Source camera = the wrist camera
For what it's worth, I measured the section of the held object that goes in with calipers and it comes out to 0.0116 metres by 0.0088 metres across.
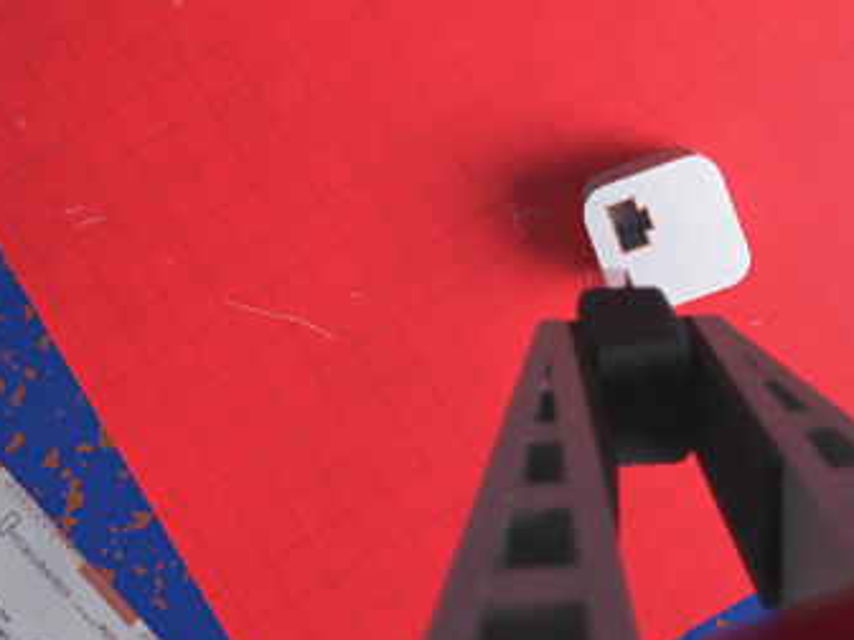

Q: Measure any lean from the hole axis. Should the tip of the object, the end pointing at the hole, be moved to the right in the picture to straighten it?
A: Yes
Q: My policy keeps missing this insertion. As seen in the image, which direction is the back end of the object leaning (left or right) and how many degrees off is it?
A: Right, 6 degrees
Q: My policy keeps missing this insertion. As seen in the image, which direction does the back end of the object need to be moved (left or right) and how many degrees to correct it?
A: Left, 6 degrees
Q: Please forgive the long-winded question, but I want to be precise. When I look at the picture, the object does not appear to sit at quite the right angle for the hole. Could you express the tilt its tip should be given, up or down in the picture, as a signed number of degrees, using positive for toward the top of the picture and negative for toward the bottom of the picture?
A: -3°
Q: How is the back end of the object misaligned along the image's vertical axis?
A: Tilted down
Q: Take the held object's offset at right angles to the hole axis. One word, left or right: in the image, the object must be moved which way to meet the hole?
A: right
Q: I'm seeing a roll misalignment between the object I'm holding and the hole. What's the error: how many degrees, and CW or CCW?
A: 20° CW
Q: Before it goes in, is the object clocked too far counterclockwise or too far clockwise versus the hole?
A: clockwise
